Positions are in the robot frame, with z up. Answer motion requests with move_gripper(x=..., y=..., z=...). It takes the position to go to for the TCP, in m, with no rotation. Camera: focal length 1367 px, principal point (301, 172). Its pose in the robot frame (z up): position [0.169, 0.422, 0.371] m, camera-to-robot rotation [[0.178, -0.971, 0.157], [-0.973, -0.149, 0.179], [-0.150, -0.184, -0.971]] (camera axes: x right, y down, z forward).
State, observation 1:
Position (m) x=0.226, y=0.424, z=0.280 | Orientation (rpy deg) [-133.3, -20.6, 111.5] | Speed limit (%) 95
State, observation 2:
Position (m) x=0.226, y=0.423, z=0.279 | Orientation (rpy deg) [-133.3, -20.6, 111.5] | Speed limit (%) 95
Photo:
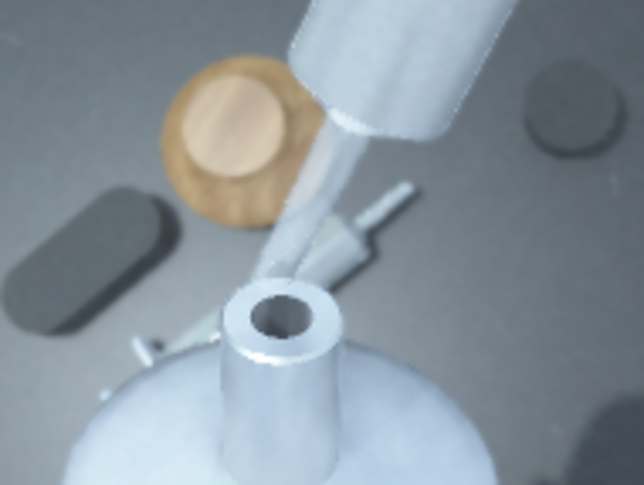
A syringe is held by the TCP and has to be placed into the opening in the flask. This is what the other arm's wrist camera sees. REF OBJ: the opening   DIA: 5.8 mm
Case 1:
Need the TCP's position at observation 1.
x=0.226, y=0.424, z=0.280
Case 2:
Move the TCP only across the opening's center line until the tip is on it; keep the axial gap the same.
move_gripper(x=0.226, y=0.422, z=0.279)
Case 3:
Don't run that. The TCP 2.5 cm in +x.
move_gripper(x=0.251, y=0.423, z=0.279)
